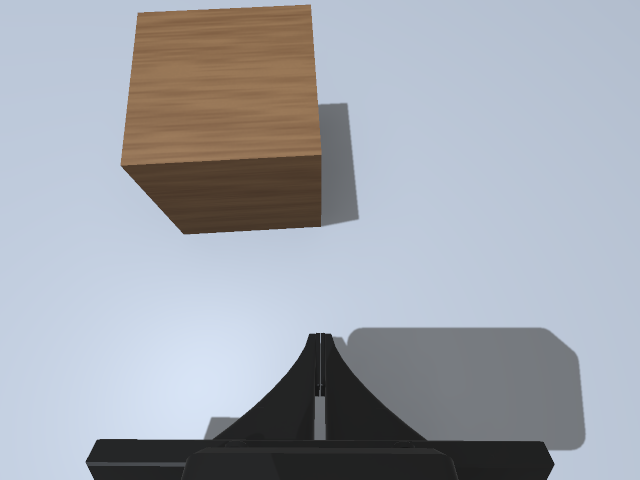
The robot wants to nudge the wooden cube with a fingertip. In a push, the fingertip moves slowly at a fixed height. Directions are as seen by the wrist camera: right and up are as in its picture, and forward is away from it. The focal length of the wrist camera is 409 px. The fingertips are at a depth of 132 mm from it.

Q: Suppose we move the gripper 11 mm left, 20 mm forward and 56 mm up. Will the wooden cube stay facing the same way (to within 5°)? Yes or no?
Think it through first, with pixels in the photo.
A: The push goes from (320, 338) to (290, 173).
In the photo, it goes mostly up.
The center of mass is at (240, 132). Projected to the push's height, it's at (246, 152).
The push's line passes right of the center of mass.
Pushing up, right of the center of mass, turns it counterclockwise.
Answer: No

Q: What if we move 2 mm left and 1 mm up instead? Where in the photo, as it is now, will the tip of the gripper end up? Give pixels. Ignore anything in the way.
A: (314, 333)

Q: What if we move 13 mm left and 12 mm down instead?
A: (280, 373)
